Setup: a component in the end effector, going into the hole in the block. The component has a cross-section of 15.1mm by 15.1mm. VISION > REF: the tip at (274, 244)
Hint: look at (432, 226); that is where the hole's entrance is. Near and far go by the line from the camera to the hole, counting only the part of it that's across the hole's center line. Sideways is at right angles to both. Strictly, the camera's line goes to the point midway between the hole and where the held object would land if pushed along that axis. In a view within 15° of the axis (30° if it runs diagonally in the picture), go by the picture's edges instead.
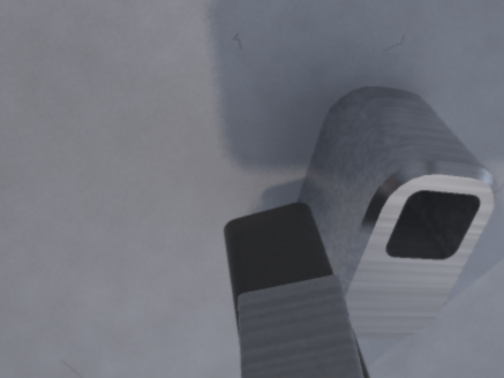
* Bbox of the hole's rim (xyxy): [381, 188, 485, 260]
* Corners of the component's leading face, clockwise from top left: (219, 222), (309, 198), (323, 264), (241, 286)
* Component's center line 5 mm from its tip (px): (278, 264)
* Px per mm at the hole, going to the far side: 3.7
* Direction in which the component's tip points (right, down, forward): [-0.18, -0.53, 0.83]
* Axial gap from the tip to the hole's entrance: 2.8 mm
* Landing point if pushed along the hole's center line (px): (270, 234)
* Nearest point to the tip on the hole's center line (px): (439, 236)

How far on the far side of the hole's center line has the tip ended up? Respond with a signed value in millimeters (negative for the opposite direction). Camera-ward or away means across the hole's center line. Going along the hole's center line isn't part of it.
-16.4

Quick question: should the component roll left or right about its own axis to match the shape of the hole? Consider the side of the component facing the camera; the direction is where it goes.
Right

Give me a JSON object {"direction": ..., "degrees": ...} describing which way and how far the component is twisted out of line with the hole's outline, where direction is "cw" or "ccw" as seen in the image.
{"direction": "ccw", "degrees": 26}

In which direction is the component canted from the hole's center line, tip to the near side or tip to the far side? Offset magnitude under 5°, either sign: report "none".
none
